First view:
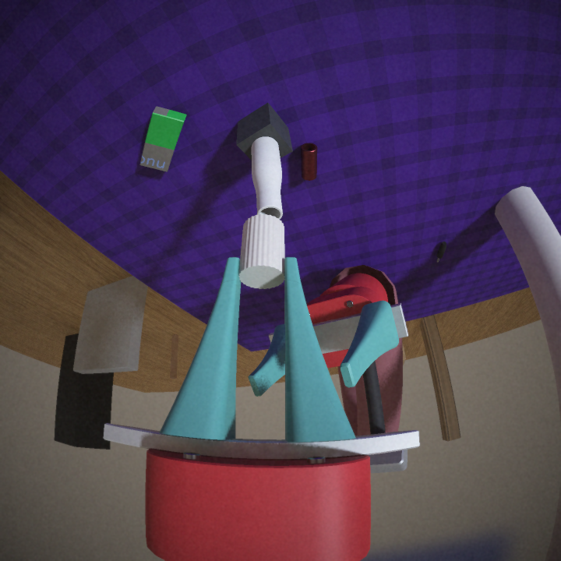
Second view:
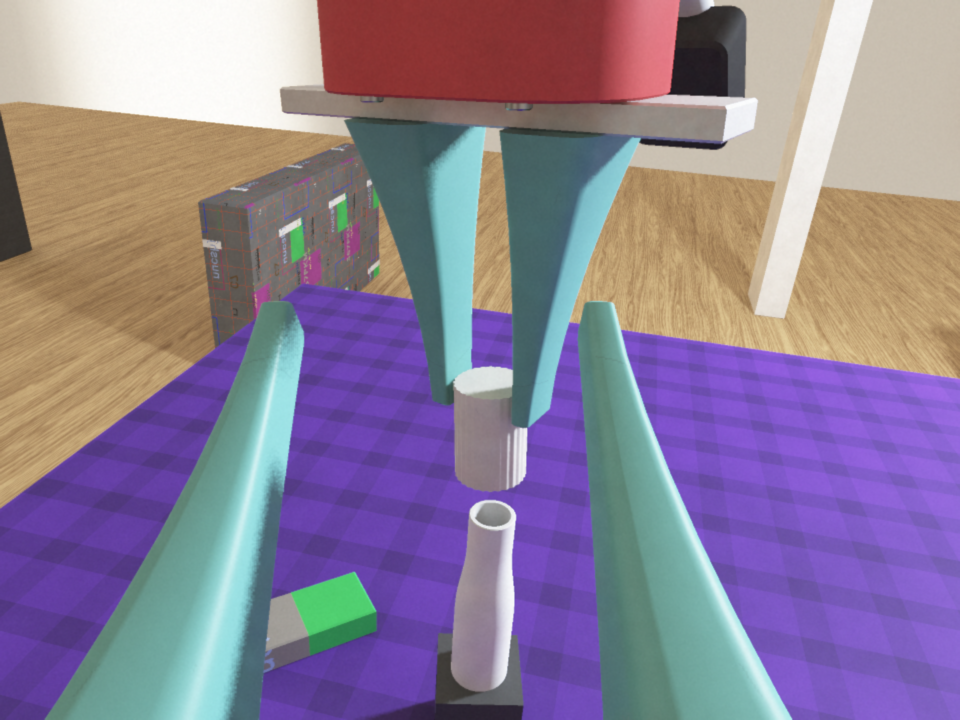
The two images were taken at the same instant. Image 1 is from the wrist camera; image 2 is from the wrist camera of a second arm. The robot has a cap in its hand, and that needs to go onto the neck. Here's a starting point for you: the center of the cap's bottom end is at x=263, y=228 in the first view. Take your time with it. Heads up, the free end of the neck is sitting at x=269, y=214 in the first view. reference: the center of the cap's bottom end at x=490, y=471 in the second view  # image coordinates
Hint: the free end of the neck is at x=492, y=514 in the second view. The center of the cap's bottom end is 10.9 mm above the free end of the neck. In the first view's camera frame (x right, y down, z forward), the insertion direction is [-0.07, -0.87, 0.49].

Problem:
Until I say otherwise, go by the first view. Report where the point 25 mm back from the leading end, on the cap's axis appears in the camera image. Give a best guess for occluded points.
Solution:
x=261, y=274
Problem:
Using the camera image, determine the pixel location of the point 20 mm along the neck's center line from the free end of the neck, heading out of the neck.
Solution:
x=272, y=247
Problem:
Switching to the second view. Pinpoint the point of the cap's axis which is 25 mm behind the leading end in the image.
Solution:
x=491, y=387
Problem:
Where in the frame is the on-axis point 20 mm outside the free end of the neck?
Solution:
x=497, y=452
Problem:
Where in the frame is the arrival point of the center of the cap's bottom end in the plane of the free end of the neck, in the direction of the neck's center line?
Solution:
x=487, y=503
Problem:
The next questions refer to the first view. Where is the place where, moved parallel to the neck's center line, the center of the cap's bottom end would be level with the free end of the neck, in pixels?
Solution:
x=262, y=211
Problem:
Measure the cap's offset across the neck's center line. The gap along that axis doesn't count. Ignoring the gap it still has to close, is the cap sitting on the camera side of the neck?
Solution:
Yes
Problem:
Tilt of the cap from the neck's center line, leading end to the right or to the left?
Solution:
right
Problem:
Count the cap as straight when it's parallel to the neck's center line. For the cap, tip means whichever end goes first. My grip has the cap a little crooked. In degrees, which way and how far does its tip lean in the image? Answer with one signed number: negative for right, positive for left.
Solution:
-4°
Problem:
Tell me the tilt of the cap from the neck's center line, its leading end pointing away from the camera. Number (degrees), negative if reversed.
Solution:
0
